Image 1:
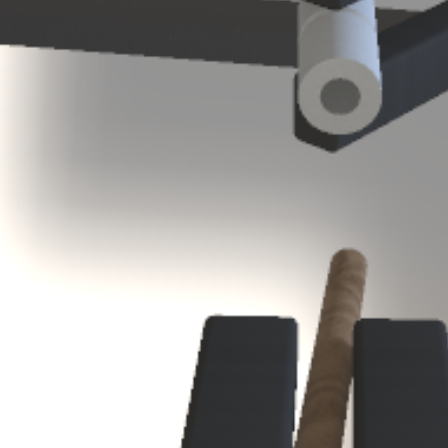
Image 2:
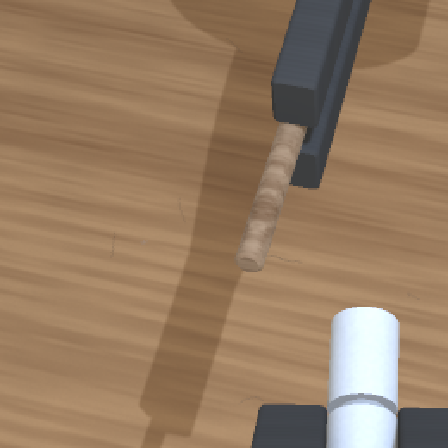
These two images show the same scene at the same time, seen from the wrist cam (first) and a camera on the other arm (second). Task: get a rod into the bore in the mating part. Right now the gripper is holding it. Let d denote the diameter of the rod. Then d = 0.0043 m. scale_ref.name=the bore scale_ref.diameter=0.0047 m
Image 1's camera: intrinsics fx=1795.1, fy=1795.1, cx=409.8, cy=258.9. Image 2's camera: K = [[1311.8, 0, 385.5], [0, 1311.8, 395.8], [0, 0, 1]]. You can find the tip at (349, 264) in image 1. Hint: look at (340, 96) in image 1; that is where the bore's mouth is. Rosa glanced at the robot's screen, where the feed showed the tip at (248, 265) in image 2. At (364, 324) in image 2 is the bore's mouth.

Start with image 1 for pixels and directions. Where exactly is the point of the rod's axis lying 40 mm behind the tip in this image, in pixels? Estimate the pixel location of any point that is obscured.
(324, 408)
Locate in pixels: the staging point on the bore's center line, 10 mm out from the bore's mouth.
(341, 135)
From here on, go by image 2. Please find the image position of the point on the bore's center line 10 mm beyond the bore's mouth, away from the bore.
(366, 267)
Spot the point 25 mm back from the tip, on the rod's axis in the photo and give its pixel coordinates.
(287, 143)
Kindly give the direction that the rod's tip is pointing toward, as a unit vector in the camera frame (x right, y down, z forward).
[-0.19, 0.81, -0.55]
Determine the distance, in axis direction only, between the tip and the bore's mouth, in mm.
9 mm
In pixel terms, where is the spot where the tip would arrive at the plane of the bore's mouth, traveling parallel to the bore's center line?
(244, 316)
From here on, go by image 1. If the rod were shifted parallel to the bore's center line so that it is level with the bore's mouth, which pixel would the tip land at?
(347, 226)
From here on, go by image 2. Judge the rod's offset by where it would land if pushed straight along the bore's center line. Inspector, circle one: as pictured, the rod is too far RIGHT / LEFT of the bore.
Left
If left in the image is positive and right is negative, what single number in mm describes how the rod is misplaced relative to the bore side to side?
+17 mm
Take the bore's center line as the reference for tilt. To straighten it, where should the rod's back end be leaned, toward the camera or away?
It should be leaned toward the camera.
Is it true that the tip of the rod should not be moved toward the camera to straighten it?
Yes
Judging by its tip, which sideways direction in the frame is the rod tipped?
Left
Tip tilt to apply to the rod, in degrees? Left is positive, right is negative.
-10°
